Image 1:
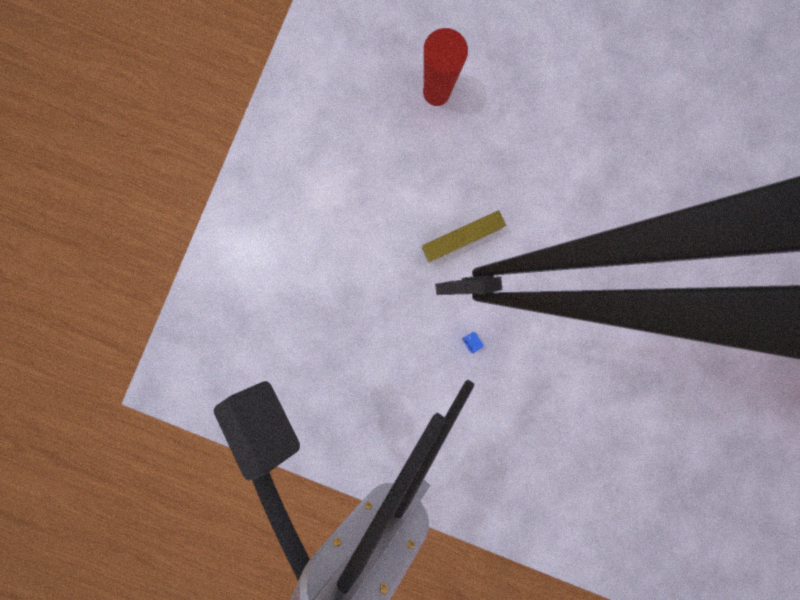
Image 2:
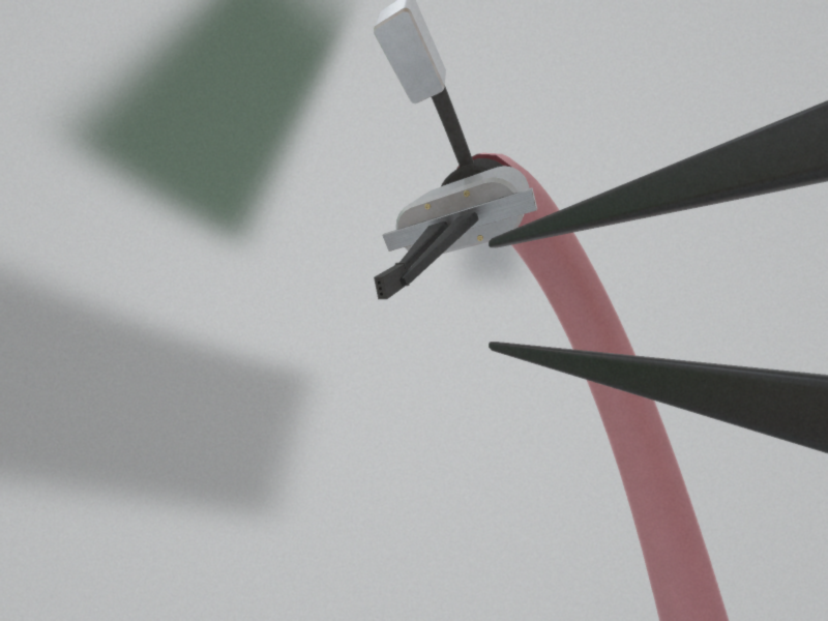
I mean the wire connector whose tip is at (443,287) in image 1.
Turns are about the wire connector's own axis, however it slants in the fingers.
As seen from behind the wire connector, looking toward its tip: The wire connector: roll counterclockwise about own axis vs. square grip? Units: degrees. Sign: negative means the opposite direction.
+9
